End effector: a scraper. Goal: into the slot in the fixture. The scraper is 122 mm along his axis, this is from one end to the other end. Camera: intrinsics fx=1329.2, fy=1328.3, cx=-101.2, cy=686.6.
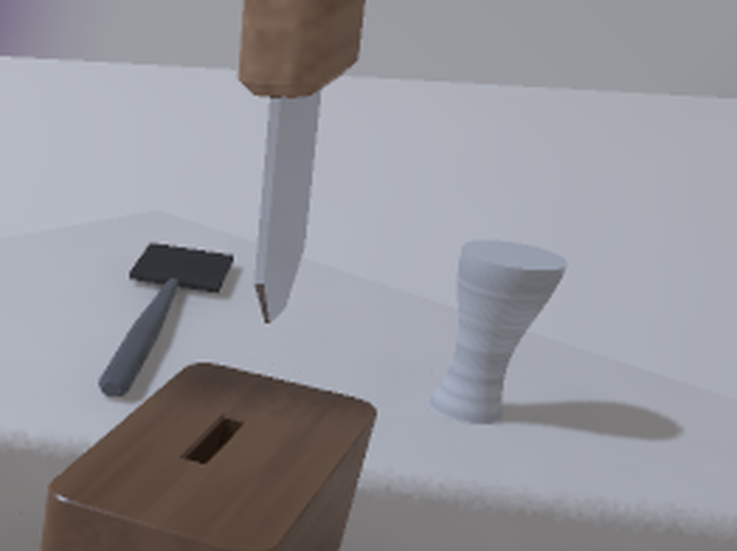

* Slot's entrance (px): (215, 438)
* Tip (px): (275, 315)
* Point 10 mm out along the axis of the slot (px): (226, 383)
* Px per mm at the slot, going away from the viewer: 2.2
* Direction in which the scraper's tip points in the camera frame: [0.06, 0.83, 0.56]
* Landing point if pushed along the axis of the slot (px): (243, 460)
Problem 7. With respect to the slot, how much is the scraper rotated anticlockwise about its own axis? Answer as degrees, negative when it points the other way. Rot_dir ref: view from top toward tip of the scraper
-1.5
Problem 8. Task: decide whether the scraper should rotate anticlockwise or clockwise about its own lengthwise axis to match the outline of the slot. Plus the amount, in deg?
Anticlockwise, 1.5°
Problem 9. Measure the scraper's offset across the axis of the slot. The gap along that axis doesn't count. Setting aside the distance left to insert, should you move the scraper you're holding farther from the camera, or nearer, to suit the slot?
Farther
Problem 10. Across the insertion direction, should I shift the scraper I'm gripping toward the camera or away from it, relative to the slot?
I should shift it away from the camera.
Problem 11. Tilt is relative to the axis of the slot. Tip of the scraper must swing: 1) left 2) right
1
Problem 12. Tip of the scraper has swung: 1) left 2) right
2
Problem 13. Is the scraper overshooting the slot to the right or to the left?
right
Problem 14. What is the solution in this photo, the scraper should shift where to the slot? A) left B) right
A
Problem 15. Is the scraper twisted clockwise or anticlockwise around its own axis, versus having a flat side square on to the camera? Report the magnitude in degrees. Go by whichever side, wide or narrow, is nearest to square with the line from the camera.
Clockwise, 16.5°
